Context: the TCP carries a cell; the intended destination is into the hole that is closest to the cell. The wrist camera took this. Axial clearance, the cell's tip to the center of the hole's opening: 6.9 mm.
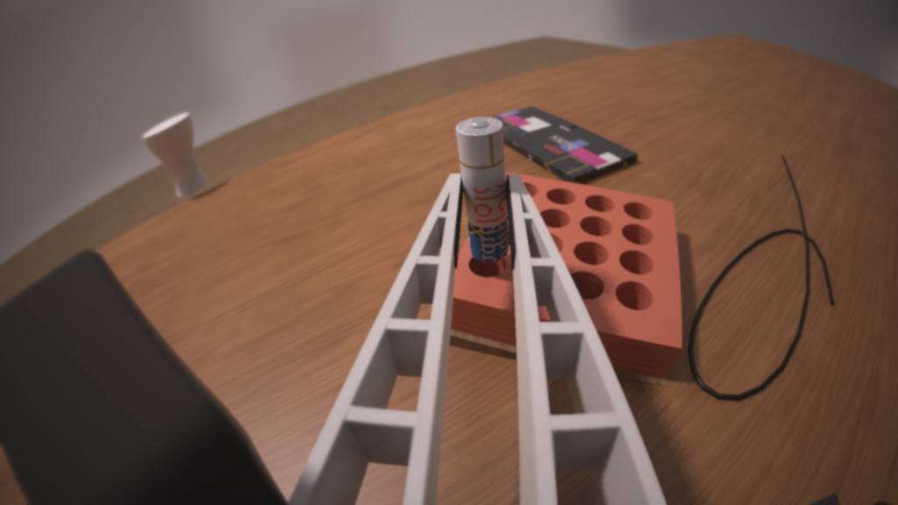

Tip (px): (489, 250)
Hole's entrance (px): (487, 264)
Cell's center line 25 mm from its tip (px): (485, 193)
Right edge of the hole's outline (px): (506, 263)
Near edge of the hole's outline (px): (487, 277)
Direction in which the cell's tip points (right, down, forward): [0.12, 0.77, 0.63]
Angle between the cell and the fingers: 89°
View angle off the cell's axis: 50°
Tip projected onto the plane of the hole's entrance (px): (489, 263)
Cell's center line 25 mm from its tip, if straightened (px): (488, 193)
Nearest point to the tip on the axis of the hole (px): (487, 250)
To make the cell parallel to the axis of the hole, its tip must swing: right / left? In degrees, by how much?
3° left
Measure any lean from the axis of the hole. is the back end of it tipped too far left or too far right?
left
